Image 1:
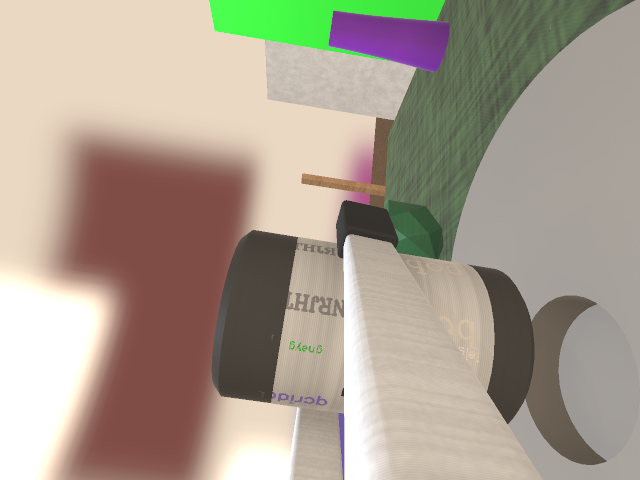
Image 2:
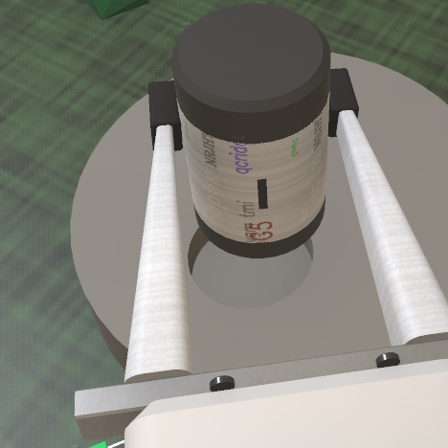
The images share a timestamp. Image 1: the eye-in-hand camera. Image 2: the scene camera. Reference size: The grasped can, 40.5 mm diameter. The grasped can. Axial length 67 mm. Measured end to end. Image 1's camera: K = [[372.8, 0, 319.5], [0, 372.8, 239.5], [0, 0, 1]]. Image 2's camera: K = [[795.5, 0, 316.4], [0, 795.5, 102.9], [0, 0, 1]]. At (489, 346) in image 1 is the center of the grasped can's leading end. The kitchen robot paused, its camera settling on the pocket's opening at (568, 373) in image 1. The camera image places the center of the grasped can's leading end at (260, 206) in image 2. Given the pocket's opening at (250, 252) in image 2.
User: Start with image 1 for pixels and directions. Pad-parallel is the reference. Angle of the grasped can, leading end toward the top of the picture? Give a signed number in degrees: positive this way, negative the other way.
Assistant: 3
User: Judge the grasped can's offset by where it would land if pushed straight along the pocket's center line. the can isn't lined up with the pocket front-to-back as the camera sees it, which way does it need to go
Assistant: back, away from the camera
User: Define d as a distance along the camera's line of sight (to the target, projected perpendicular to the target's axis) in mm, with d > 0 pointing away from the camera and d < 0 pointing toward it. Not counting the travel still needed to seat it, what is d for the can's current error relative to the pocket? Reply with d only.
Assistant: -2.3
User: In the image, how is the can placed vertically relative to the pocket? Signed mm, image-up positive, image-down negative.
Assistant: +4.0 mm
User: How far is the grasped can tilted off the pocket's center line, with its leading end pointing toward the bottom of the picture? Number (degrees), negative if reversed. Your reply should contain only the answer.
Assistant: 1
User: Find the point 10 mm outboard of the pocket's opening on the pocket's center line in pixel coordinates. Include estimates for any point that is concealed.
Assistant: (531, 368)
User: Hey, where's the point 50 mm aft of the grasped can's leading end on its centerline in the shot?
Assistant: (298, 318)
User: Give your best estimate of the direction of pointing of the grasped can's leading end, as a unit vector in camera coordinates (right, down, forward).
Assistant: [0.99, 0.16, 0.05]
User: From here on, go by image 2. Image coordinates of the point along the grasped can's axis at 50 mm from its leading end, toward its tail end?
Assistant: (253, 95)
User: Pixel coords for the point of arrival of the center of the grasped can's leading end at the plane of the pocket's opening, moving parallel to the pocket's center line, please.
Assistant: (263, 247)
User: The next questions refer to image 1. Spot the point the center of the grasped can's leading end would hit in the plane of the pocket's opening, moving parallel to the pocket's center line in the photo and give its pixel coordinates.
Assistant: (574, 358)
